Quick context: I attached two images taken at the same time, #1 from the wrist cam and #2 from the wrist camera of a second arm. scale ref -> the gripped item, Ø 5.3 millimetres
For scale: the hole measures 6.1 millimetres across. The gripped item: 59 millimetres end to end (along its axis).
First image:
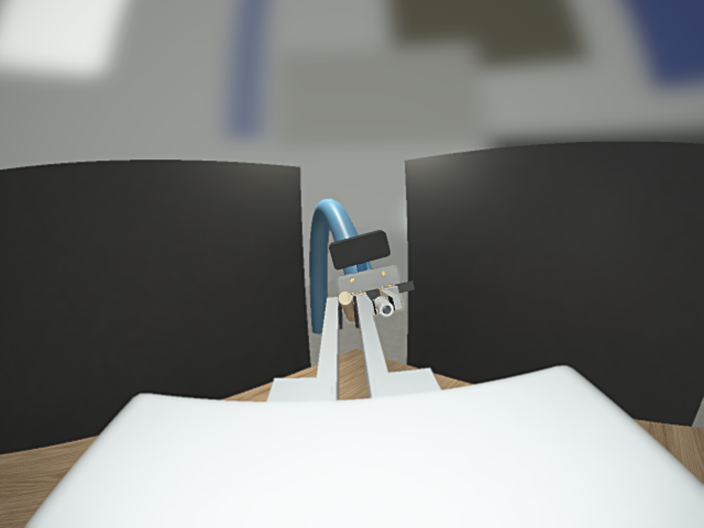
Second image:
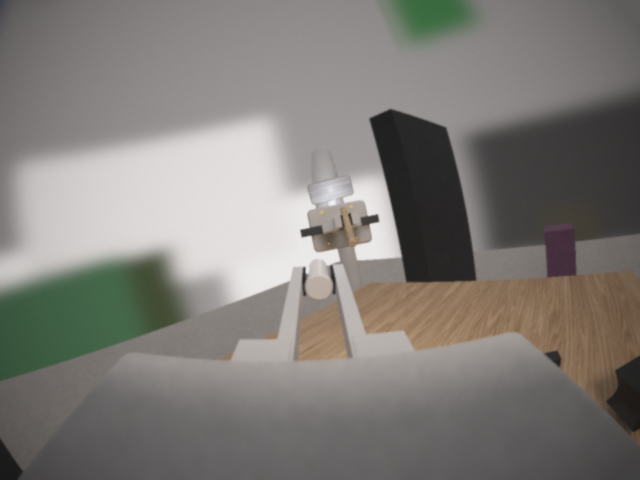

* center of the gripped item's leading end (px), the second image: (352, 244)
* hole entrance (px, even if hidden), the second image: (317, 267)
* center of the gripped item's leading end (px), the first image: (351, 317)
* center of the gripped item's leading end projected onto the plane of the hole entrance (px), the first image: (350, 310)
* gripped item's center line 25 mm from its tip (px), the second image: (348, 227)
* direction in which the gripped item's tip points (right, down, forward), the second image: [0.03, 0.50, -0.87]
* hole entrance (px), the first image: (386, 309)
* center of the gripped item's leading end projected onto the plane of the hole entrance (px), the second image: (360, 256)
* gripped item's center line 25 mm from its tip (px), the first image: (349, 311)
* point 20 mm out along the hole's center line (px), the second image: (317, 257)
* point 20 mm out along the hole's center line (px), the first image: (390, 314)
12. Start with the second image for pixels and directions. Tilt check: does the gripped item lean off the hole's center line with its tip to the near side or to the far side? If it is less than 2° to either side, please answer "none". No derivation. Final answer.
far side
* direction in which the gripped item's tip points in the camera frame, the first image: [0.05, 0.30, 0.95]
